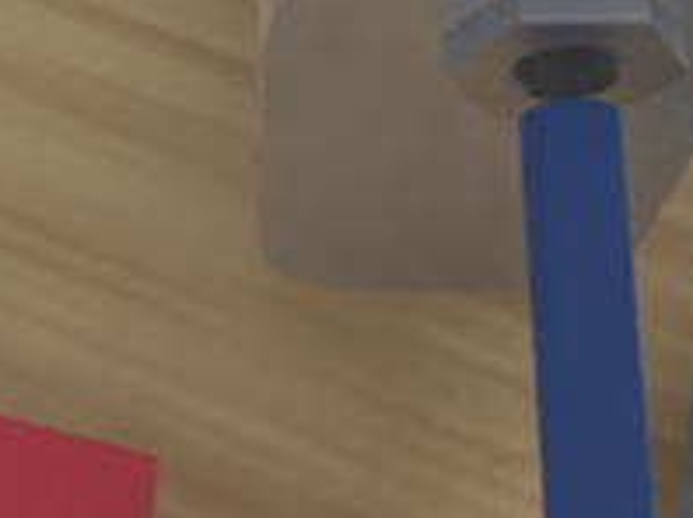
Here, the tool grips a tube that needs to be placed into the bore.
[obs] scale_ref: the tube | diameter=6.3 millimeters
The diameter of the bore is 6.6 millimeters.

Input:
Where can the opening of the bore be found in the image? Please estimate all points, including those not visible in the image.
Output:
(565, 73)
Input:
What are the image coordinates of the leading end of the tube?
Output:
(569, 118)
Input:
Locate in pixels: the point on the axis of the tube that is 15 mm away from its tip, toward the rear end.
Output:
(586, 351)
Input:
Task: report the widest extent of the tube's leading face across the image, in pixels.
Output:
103
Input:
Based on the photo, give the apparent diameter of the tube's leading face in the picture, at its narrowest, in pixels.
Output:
41
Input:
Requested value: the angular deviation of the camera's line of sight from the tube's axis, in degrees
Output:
66.3
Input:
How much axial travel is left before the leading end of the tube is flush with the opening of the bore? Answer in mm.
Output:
3 mm
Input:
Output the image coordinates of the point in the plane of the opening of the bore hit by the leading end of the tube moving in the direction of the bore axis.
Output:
(566, 82)
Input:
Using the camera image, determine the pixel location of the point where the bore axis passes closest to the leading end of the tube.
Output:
(568, 110)
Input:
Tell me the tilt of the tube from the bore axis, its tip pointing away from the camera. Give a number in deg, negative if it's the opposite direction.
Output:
-0.8
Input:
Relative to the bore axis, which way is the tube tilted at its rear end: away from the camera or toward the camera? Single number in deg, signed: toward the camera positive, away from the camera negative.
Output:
-0.8
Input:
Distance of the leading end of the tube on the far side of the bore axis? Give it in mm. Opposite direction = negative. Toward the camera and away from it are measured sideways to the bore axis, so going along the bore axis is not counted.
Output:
1
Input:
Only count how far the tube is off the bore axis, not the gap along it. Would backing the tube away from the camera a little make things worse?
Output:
Yes
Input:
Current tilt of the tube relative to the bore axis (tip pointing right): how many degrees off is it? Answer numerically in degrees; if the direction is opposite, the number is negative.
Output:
0.1
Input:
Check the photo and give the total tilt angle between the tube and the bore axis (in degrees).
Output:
0.8
